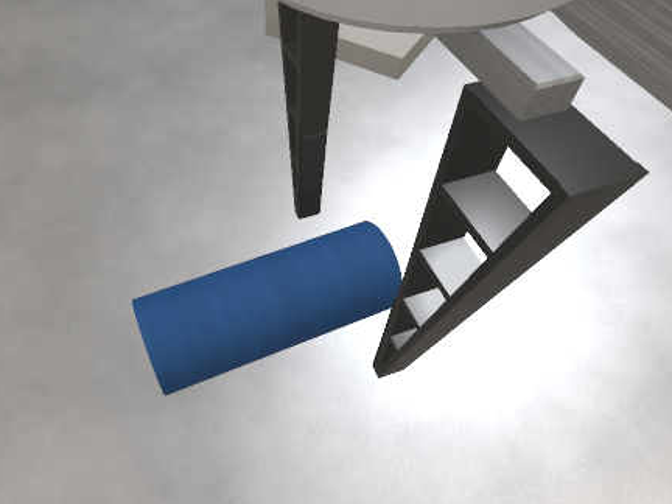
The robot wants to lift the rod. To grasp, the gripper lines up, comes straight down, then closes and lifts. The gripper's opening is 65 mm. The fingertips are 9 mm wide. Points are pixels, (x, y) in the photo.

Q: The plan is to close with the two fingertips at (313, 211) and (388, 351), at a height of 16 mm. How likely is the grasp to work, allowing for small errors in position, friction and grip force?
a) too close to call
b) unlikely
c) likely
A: c
